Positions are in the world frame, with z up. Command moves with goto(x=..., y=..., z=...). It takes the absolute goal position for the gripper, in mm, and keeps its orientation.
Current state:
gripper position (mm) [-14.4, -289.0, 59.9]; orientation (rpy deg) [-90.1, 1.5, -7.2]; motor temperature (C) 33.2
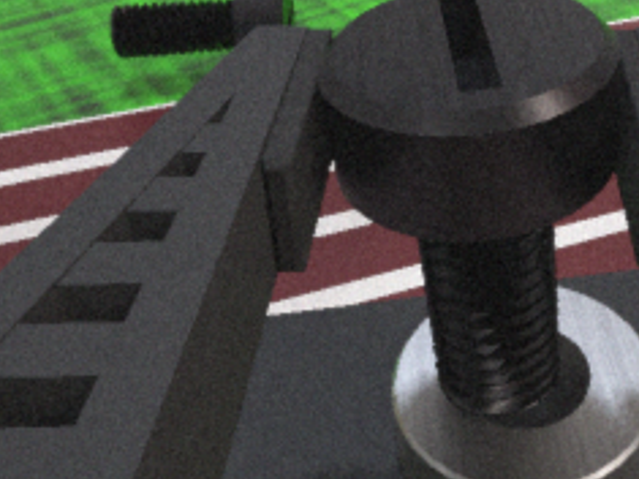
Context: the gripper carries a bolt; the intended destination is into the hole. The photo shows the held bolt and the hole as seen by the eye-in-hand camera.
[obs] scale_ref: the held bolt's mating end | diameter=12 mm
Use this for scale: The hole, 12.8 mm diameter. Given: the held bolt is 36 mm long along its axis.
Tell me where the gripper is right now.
[-14.4, -289.0, 59.9]
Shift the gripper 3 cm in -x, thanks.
goto(x=-44.4, y=-289.0, z=59.9)
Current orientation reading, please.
[-90.1, 1.5, -7.2]
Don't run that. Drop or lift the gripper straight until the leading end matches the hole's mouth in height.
goto(x=-14.4, y=-289.0, z=59.1)
